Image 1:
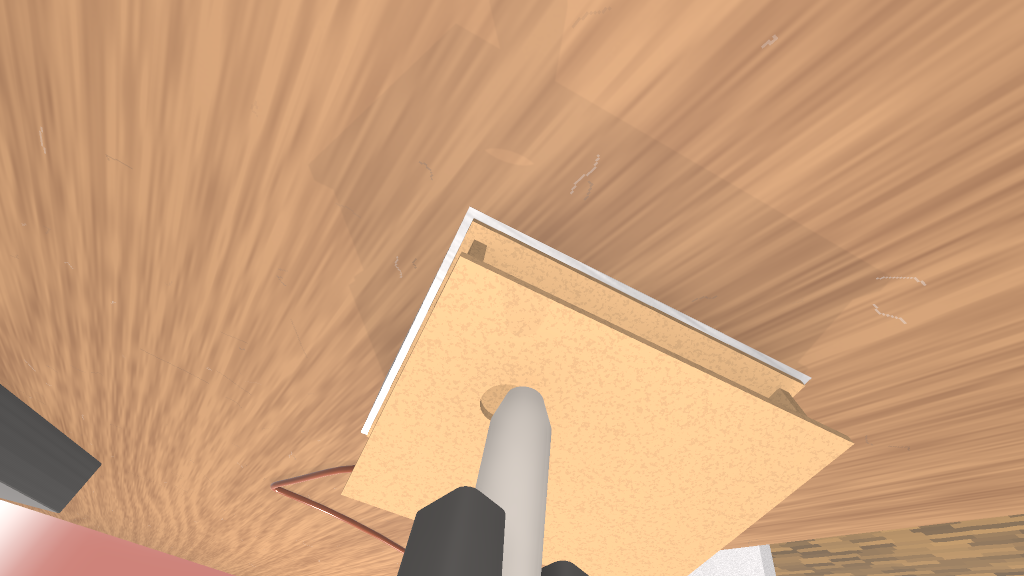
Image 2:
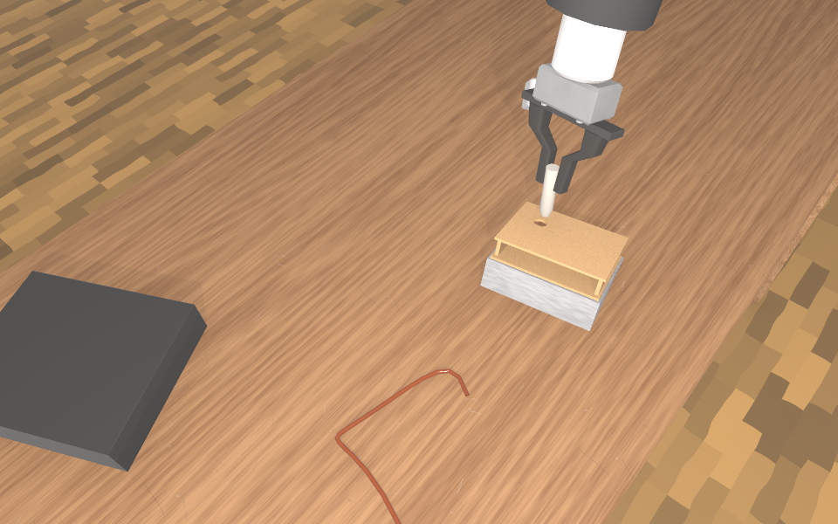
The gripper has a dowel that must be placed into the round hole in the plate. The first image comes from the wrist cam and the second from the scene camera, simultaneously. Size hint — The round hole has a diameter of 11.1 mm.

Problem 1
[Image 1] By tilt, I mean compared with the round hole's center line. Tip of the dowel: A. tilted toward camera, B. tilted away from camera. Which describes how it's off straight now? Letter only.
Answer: A

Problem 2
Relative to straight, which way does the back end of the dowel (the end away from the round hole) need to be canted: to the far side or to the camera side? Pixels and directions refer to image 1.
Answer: Camera side

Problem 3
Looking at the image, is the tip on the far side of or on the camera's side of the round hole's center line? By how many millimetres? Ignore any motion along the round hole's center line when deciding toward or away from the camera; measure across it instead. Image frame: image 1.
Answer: 6.0 mm to the camera's side

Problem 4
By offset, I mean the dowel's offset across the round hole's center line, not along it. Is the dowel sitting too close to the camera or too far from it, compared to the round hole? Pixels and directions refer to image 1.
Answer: Too close
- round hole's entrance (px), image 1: (506, 405)
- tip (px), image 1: (524, 400)
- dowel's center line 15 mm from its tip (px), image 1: (514, 470)
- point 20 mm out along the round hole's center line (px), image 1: (501, 491)
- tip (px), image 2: (545, 214)
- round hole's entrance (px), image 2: (540, 222)
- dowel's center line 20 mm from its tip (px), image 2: (548, 194)
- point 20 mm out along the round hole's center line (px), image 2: (545, 201)
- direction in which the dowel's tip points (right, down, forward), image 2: [-0.01, 0.76, 0.65]
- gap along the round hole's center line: 4.9 mm
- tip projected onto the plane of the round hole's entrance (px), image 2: (543, 219)
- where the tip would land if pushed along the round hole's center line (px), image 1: (524, 383)
